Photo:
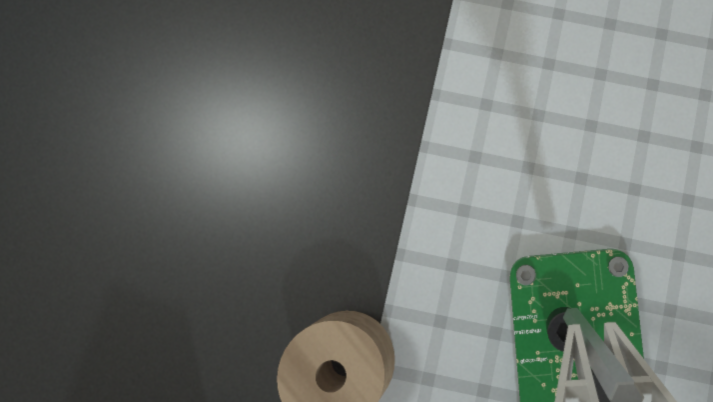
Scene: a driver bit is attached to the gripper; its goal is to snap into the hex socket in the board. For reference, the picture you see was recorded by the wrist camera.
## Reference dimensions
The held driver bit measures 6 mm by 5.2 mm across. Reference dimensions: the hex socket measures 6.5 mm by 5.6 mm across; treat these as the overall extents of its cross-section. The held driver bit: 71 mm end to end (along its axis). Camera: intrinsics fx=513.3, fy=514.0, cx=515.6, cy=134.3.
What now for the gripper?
Swing the driver bit's back end 2.5° down in the image, pivoting on its tip. Twist it 2.3° counterclockwise, as seen from its back end. Shift the driver bit 1.3 mm left and 5.9 mm down in the image. Then guide it straight in.
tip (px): (572, 316)
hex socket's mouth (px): (567, 332)
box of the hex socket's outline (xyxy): [557, 322, 576, 342]
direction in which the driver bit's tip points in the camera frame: [-0.02, 0.16, 0.99]
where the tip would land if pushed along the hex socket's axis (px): (570, 312)
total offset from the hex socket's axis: 6.0 mm
